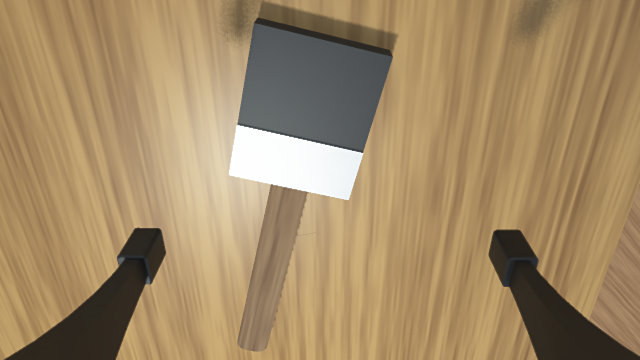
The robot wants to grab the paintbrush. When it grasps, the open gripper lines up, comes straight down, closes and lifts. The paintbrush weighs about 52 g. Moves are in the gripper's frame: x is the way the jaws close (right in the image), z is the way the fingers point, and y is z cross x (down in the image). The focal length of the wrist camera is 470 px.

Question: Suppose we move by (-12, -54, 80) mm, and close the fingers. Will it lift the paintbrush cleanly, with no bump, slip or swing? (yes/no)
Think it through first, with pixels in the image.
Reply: Open fingertips: (172, 15) and (423, 14)
Their height above the table: 8 mm
Way in: clear.
The fingers overlap it by 4 mm from their tips.
They only catch its edge, so the first finger pushes it aside.
Answer: no

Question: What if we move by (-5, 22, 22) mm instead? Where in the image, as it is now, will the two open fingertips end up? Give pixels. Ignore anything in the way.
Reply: (178, 254) and (448, 255)

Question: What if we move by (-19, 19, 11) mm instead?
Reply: (130, 265) and (418, 267)

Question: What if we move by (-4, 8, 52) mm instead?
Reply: (194, 180) and (438, 181)

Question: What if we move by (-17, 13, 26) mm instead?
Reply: (146, 227) and (417, 229)
